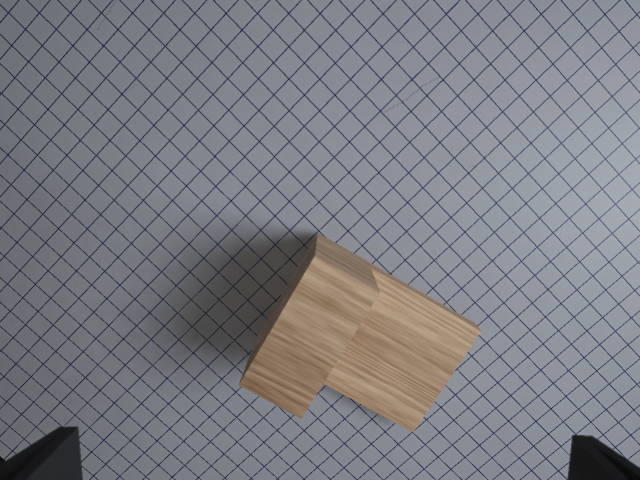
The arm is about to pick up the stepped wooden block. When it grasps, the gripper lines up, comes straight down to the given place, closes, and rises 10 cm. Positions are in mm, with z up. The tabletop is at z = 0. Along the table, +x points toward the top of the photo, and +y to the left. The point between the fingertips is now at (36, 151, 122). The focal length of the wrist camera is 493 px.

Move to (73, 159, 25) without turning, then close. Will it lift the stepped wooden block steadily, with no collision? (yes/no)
no

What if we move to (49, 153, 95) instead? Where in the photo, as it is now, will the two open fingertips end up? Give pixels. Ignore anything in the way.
(121, 356) and (513, 362)

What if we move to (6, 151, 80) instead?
(157, 468) and (492, 474)
